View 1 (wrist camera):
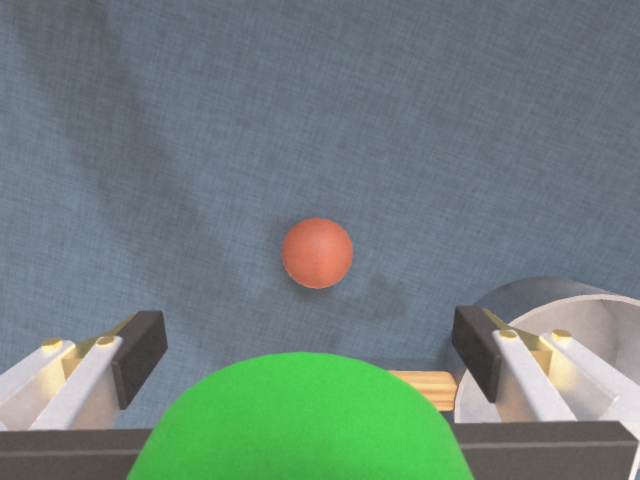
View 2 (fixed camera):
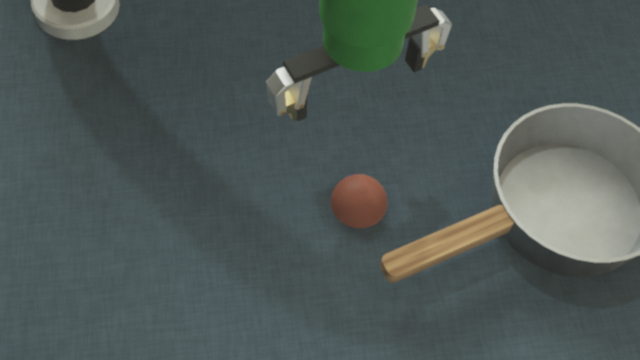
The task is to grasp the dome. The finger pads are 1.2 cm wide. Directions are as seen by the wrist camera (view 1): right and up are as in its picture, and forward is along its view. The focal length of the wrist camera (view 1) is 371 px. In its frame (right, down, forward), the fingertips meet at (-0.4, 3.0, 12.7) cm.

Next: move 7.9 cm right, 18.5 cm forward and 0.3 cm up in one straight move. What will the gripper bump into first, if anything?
The dome

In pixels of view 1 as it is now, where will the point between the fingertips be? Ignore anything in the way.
(409, 272)

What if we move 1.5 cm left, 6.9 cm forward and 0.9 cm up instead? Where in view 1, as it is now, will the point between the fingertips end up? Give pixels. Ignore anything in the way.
(284, 279)

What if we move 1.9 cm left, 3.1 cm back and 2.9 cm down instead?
(232, 467)

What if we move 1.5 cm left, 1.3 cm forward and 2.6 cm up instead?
(270, 250)
